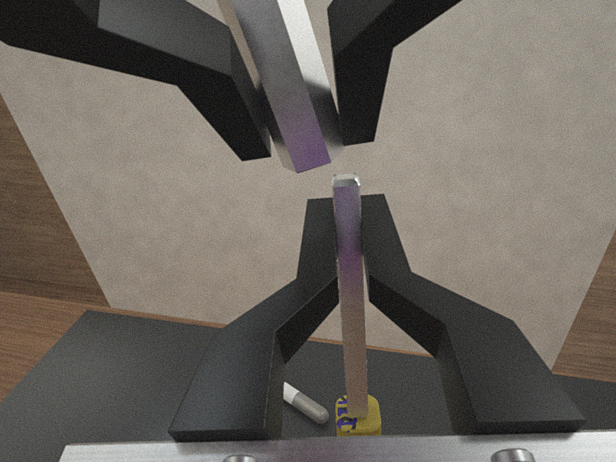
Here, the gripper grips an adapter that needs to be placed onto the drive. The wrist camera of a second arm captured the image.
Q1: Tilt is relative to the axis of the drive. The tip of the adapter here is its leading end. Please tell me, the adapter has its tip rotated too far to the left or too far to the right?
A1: Too far to the right.

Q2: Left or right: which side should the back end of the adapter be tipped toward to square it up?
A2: Right

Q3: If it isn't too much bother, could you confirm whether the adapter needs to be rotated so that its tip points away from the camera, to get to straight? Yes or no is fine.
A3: No

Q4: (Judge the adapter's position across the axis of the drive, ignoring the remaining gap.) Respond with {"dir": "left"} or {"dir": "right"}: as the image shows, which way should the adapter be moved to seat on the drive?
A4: {"dir": "right"}

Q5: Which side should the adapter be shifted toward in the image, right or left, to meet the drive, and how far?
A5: Right, 6.3 mm

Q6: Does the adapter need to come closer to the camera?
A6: No.
